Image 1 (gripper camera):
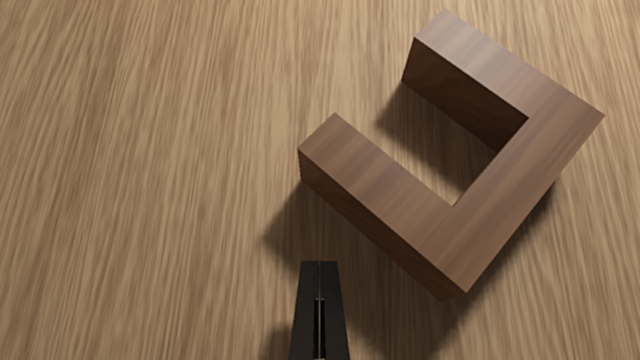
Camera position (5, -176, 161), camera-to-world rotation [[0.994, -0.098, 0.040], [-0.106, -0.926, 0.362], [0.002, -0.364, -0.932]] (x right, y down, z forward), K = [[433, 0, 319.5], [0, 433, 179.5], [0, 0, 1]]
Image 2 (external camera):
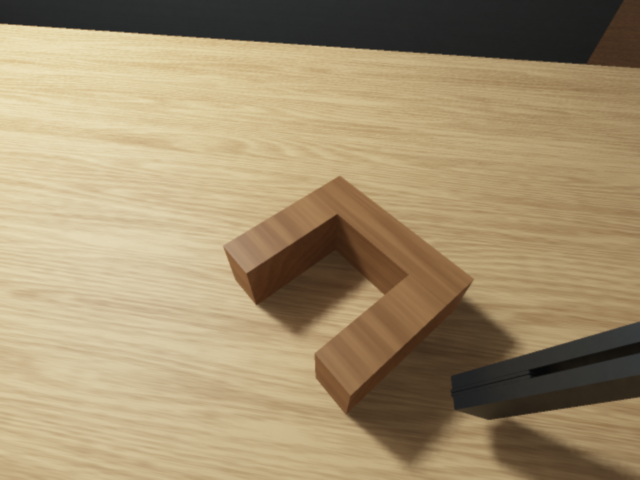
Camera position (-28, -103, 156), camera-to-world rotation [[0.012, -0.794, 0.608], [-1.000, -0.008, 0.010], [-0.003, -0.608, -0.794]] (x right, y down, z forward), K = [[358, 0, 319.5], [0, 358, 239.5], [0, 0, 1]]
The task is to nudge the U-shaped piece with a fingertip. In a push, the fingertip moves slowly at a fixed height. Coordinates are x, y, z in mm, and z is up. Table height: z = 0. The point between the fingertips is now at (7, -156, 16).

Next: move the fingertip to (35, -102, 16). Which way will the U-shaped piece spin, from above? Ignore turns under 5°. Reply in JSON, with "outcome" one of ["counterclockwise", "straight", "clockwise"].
{"outcome": "clockwise"}
